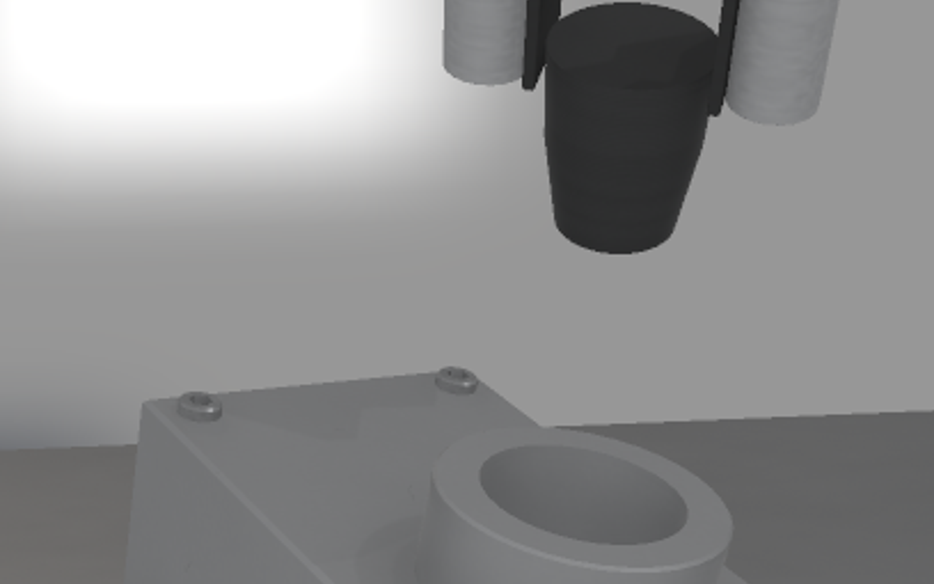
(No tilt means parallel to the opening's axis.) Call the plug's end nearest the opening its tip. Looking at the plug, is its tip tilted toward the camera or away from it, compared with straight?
away

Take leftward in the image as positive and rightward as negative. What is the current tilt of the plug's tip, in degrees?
-6°

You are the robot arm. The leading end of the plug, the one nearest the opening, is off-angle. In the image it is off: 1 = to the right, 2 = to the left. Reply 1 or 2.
1

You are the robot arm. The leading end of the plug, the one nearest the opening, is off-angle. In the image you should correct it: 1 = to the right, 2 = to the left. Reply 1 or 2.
2

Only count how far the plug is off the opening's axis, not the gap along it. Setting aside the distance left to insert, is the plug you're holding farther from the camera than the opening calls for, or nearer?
Farther

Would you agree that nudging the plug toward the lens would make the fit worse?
No
